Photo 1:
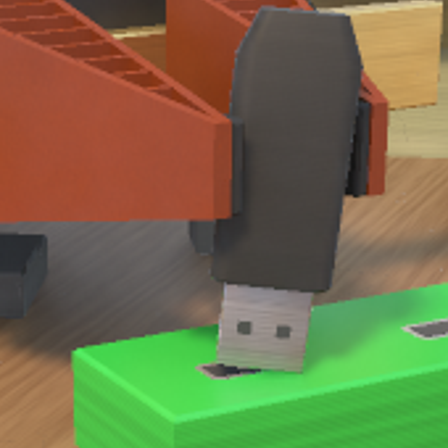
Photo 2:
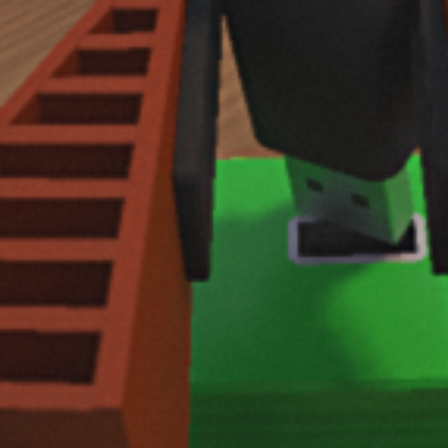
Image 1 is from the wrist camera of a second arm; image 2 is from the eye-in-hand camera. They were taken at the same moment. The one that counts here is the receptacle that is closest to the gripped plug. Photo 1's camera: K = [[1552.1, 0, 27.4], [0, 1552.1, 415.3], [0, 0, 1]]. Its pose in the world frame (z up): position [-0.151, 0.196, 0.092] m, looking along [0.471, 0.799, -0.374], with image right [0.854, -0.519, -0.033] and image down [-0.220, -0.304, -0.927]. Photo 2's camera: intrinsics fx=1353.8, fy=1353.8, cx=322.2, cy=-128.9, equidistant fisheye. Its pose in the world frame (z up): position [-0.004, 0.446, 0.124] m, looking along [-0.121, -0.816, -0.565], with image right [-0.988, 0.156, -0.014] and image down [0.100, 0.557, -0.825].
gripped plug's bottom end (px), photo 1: [258, 365]
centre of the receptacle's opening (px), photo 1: [247, 365]
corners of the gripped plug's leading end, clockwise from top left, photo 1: [215, 356], [301, 365], [302, 374], [215, 365]
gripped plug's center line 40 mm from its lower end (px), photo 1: [296, 72]
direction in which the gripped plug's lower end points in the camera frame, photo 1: [-0.08, 0.94, 0.32]
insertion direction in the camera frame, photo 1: [0.03, 0.93, 0.37]
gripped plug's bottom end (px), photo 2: [354, 213]
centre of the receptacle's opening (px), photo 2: [357, 238]
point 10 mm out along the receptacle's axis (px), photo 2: [357, 173]
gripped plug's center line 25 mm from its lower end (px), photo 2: [321, 38]
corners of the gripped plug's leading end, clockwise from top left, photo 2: [315, 181], [415, 214], [396, 245], [294, 211]
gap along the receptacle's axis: 0.9 mm
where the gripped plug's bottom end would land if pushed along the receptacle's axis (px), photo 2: [354, 218]
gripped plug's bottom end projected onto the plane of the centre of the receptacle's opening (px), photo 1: [258, 371]
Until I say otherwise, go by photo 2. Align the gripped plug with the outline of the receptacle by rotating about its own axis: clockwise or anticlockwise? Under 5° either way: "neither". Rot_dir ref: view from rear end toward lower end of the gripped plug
anticlockwise
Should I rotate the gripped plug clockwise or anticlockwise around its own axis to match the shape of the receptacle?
anticlockwise
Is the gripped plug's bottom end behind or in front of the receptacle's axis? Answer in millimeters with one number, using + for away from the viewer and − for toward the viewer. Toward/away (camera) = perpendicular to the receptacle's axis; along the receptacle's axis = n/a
2.7
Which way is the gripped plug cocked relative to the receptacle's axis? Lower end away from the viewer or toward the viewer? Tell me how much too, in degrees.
away, 1°
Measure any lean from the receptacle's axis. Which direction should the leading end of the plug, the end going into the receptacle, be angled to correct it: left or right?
left
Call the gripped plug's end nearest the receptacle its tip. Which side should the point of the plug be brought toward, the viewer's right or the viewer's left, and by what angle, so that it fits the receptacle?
The viewer's left, 7°
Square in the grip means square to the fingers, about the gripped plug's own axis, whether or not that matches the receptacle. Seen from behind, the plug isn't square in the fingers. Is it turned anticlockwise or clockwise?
clockwise
